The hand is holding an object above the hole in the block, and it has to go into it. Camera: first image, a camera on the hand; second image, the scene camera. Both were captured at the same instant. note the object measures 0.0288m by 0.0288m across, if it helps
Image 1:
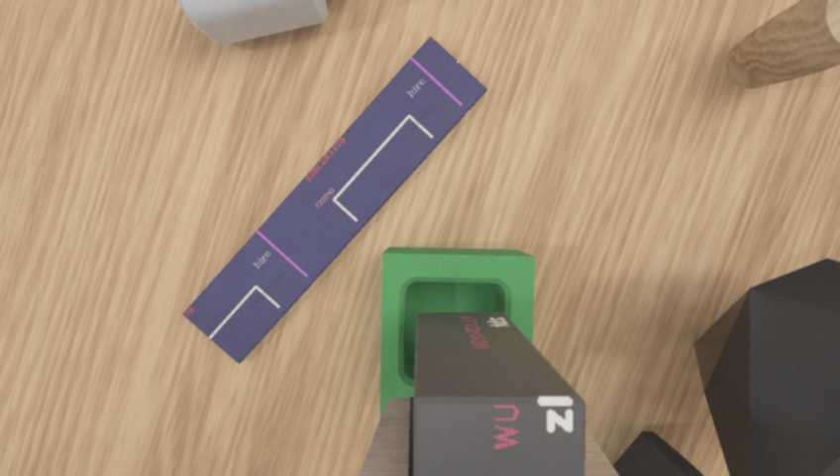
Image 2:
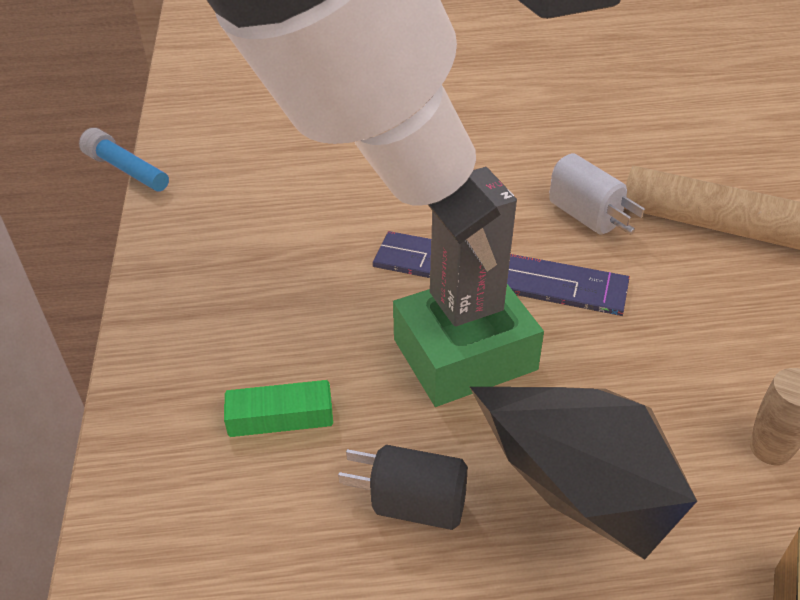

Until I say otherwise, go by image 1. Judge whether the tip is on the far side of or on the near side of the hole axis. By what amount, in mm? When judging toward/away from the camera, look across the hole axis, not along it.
far side, 4.6 mm
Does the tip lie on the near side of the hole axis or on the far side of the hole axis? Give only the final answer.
far side
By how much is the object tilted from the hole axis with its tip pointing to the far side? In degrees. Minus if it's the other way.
1
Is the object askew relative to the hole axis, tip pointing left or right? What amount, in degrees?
0°
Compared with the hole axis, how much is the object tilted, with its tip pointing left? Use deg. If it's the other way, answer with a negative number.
0
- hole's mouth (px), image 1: (454, 333)
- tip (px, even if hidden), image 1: (461, 356)
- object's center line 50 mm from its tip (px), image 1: (482, 427)
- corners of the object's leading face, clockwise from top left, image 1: (419, 314), (503, 314), (502, 397), (419, 397)
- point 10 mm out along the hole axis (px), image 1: (457, 341)
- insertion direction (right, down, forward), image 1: [0.00, -0.06, 1.00]
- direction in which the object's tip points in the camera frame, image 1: [0.00, -0.04, 1.00]
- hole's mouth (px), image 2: (471, 312)
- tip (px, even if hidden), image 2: (466, 301)
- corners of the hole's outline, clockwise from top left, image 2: (426, 301), (485, 282), (518, 324), (456, 345)
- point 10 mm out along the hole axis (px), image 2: (472, 298)
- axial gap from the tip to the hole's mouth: 11.3 mm
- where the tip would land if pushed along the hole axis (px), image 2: (465, 316)
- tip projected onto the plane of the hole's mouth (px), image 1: (458, 345)
